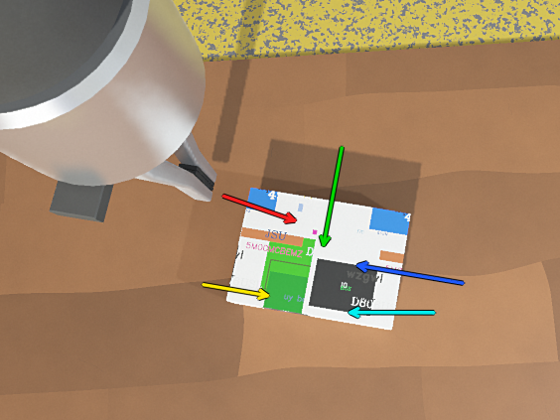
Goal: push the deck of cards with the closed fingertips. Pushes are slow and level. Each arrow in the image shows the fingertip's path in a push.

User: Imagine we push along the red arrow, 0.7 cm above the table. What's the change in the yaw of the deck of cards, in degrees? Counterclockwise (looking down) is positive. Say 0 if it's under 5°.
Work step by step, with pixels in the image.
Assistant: The push goes from (223, 196) to (294, 220).
In the image, it goes mostly right.
The center of mass is at (321, 259).
The push's line passes above the center of mass.
Pushing right, above the center of mass, turns it clockwise.
Answer: -7
